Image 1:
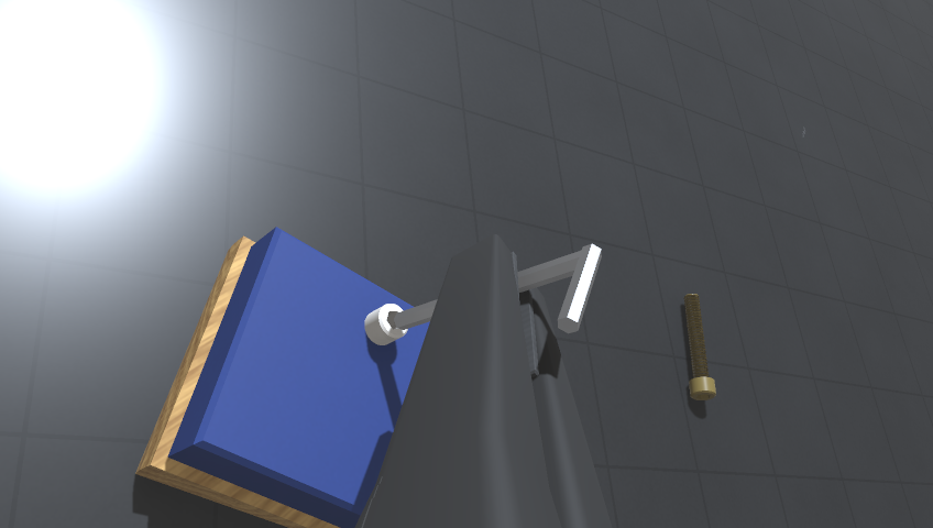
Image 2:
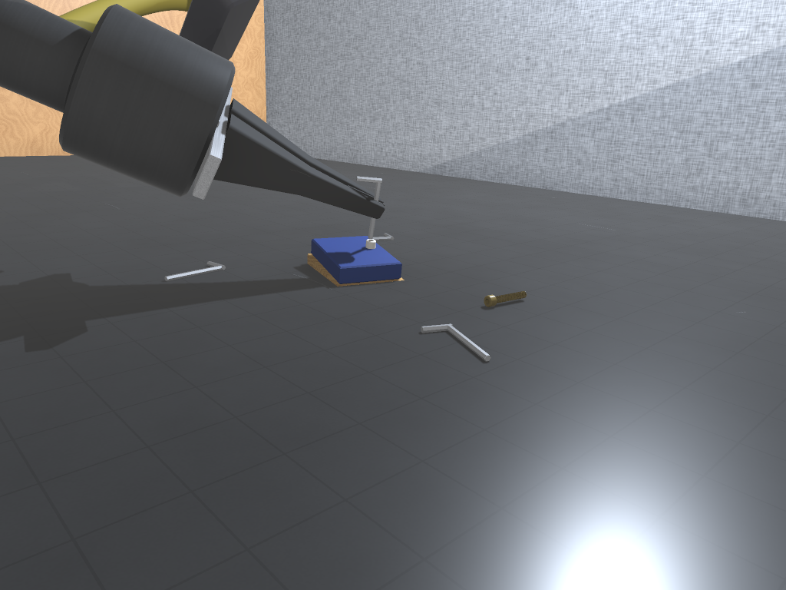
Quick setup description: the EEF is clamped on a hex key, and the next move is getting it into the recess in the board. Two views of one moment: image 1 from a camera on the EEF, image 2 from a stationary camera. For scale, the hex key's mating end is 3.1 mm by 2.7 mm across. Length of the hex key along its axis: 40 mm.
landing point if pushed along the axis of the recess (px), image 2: [370, 240]
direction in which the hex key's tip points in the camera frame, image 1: [-0.75, 0.28, 0.60]
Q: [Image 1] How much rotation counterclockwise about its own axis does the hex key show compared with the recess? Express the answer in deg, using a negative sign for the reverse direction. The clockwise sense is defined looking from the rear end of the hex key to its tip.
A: -14
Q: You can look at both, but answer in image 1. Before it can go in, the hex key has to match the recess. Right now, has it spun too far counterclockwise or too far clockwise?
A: clockwise
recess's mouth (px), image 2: [371, 240]
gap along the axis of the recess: 1.3 mm
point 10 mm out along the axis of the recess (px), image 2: [372, 225]
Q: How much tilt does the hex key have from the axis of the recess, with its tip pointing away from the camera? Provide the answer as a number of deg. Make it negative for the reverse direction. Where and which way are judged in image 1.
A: -6
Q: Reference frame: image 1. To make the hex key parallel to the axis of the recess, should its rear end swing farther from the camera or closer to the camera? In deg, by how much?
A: closer, 6 degrees
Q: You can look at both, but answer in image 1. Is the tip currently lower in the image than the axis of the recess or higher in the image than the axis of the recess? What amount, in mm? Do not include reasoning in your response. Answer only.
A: lower, 0.6 mm
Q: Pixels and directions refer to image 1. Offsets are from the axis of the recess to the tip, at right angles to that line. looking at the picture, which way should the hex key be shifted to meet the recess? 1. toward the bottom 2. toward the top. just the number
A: 2
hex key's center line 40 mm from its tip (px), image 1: [596, 256]
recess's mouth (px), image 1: [395, 320]
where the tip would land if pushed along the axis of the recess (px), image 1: [394, 324]
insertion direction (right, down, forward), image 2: [-0.09, 0.92, 0.39]
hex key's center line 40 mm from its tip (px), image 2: [379, 178]
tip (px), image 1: [399, 321]
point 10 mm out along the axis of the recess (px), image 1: [430, 301]
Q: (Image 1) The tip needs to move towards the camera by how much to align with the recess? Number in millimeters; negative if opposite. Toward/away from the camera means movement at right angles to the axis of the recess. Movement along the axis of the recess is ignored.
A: -0.5
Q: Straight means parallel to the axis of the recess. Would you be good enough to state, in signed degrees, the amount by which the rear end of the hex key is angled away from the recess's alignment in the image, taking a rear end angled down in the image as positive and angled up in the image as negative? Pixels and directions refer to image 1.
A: +7°
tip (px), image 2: [370, 238]
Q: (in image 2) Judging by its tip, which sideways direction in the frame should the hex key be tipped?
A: Right
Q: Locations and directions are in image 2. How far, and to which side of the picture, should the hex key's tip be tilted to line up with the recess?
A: 4° to the right
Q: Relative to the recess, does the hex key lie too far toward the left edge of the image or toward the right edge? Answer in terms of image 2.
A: It lies too far toward the left edge.
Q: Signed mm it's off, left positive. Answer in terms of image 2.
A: 0.6 mm
